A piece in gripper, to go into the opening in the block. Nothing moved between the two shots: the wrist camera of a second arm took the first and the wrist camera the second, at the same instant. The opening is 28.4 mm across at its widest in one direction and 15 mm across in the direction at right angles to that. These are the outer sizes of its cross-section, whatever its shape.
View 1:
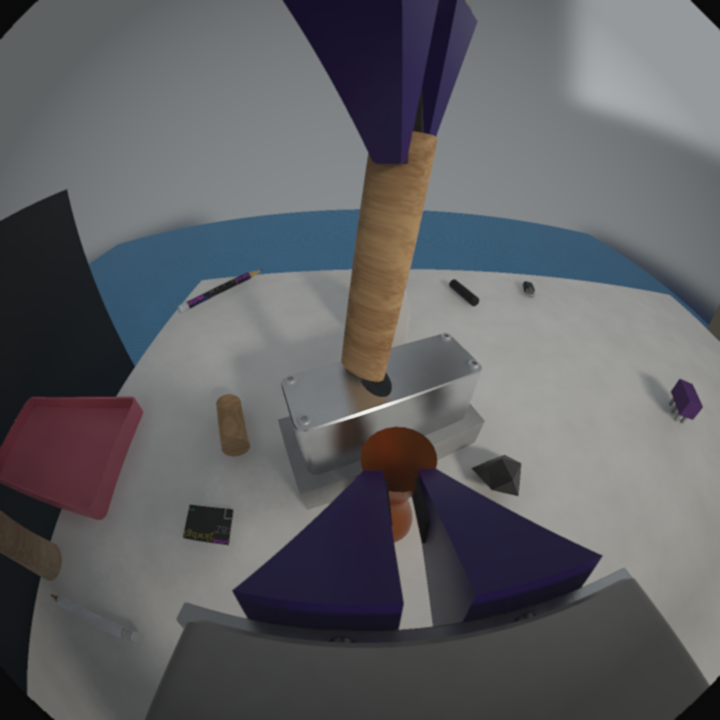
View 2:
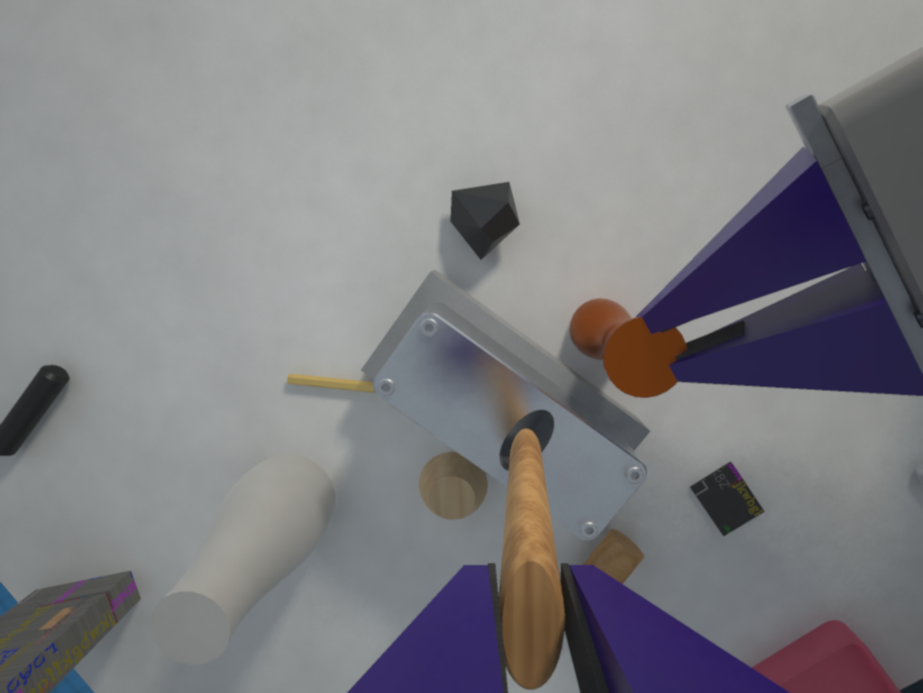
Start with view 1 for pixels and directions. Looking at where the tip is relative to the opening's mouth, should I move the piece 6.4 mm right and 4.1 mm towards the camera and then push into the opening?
No. Swing the piece's back end 8° left, pivoting on its tip. Roll it 36° clockwise, as seen from its back end. Then make that move, and push it straight in.
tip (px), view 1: (361, 370)
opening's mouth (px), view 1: (374, 377)
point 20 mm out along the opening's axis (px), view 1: (374, 347)
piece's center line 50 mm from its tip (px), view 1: (377, 283)
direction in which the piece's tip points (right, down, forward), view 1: [-0.13, 0.77, 0.63]
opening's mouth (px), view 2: (526, 440)
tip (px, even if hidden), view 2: (525, 461)
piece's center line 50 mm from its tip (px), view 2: (527, 505)
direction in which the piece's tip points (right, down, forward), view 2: [0.11, -0.05, 0.99]
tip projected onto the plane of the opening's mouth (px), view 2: (525, 459)
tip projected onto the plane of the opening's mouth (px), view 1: (361, 372)
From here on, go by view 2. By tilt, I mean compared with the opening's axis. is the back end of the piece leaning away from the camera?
no
